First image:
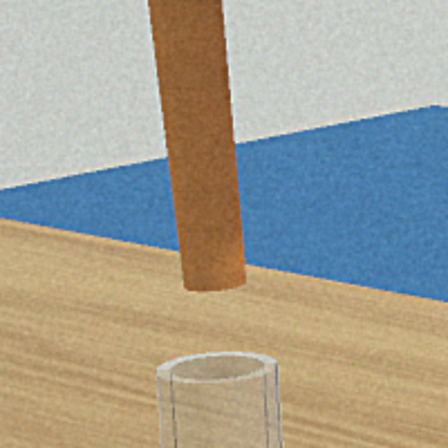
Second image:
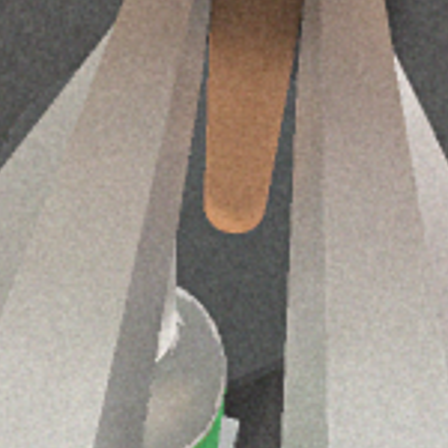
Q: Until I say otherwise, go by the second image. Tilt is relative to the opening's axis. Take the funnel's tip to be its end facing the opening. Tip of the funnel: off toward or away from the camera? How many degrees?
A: Toward, 2°
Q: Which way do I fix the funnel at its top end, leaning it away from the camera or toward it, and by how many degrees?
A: Toward the camera, 2°
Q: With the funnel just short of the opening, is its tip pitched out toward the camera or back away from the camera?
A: Out toward the camera
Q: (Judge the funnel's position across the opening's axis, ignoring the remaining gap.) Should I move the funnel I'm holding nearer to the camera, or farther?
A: I should move it farther.
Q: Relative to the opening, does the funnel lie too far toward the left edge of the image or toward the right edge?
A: It lies too far toward the right edge.
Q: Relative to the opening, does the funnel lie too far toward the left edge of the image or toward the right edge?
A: It lies too far toward the right edge.
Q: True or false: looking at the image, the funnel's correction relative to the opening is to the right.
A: False
